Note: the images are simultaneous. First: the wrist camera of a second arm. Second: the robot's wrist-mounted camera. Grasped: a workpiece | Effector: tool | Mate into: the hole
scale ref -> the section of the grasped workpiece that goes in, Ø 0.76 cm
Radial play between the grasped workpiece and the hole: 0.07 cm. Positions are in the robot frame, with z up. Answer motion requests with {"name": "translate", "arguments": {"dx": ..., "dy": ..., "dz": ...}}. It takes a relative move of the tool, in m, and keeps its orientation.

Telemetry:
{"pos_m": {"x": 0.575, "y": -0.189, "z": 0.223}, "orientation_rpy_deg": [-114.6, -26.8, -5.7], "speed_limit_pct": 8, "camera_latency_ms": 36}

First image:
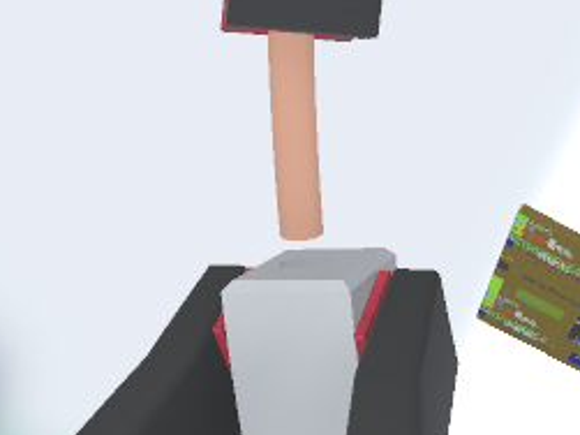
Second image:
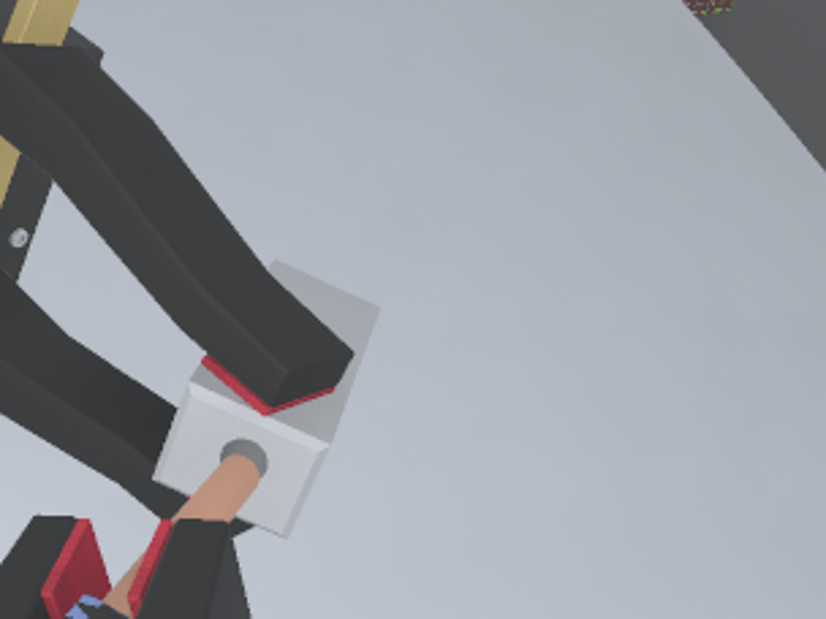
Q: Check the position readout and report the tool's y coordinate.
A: -0.189 m
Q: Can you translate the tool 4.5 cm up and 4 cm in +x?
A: {"name": "translate", "arguments": {"dx": 0.040, "dy": 0.000, "dz": 0.045}}
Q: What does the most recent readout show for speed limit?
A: 8%
